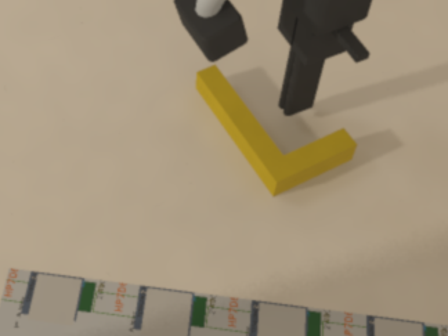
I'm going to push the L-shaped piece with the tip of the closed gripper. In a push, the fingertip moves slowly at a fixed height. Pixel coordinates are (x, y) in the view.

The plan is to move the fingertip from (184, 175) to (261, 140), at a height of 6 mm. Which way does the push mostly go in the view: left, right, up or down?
right

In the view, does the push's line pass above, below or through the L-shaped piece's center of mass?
Through it

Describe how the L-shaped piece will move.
It slides along with almost no turn.
